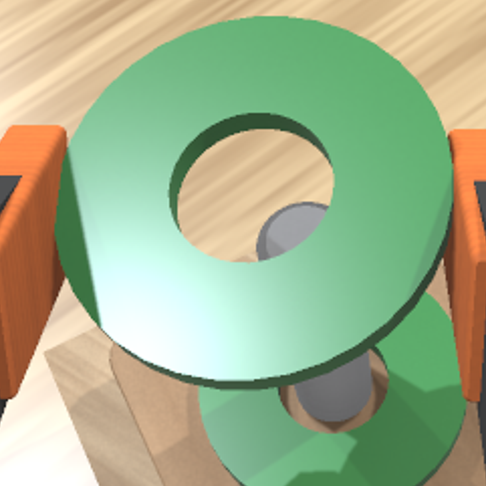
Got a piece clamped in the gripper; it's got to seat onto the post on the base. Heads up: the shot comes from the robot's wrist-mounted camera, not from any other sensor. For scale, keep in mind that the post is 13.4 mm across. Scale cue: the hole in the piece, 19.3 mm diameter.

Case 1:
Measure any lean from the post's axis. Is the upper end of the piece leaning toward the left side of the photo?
Yes

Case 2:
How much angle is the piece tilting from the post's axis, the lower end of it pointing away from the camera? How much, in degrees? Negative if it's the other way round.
3

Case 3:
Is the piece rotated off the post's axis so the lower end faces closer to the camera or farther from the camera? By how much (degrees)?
3° farther

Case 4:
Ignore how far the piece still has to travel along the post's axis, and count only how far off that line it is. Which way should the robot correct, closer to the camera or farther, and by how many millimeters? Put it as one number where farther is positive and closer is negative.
+5 mm

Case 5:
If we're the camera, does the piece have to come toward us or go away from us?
away from us

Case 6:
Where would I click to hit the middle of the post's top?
[304, 239]

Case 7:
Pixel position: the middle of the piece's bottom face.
[257, 200]

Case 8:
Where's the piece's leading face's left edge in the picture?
[66, 251]

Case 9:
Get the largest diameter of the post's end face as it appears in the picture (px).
77

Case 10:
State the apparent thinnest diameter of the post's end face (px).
67

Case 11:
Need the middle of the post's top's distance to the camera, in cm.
16.6 cm

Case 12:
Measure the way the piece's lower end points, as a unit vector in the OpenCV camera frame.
[0.11, 0.43, 0.90]

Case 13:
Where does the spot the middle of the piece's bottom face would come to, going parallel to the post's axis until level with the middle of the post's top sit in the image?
[277, 278]
